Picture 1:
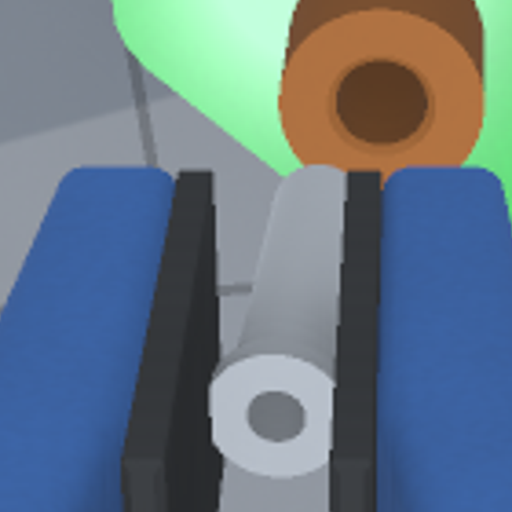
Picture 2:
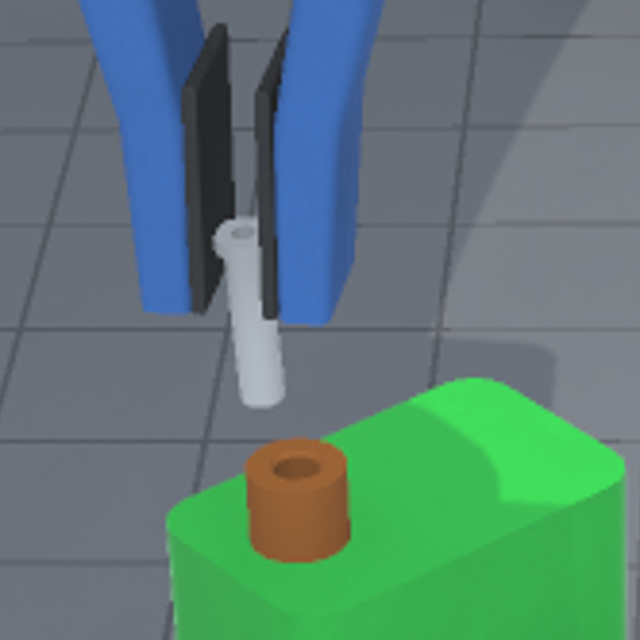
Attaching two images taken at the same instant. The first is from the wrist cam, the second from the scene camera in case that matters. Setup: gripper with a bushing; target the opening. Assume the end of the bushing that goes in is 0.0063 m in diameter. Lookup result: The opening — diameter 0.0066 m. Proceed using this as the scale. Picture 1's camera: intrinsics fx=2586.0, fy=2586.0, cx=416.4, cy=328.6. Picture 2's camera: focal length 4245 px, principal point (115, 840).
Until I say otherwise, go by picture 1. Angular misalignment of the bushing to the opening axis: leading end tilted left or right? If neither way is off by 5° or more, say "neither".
neither

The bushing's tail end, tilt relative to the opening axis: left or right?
Left

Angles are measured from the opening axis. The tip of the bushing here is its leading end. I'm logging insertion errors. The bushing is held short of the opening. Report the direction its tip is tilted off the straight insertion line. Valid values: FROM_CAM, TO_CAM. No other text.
TO_CAM

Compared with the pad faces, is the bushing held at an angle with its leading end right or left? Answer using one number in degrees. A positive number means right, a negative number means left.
+4

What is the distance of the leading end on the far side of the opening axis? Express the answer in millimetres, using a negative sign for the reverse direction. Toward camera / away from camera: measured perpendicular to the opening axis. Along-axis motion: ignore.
+2.3

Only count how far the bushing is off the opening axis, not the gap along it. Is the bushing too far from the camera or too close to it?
Too far from the camera, by 2.3 mm.
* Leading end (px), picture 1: (320, 206)
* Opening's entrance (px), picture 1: (381, 106)
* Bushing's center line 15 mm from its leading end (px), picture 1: (297, 316)
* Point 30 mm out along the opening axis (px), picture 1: (365, 301)
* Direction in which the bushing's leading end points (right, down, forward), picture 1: [0.06, -0.50, 0.86]
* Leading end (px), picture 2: (263, 395)
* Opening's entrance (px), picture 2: (296, 465)
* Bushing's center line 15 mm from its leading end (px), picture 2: (252, 305)
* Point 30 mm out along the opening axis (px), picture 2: (285, 284)
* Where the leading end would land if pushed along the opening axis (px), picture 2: (268, 470)
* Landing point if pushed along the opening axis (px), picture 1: (329, 129)
